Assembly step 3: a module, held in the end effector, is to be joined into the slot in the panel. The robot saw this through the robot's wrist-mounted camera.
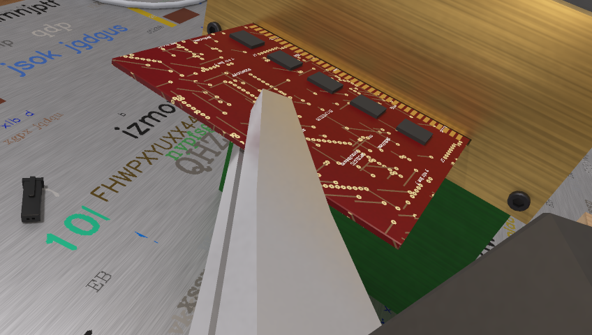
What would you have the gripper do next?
It's lined up and straight, so slide it straight in.
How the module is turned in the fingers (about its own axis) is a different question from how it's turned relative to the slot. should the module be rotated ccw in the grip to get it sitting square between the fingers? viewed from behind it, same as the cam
no
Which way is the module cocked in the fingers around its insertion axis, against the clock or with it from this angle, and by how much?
Against the clock, 13.1°
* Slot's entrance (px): x=351, y=79
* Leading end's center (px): x=351, y=78
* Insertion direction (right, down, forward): [0.52, -0.40, 0.75]
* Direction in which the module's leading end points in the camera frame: [0.52, -0.40, 0.75]
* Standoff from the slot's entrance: 0.2 mm
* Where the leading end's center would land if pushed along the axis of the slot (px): x=351, y=78
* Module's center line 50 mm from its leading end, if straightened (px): x=251, y=135
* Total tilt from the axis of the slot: 0.1 degrees
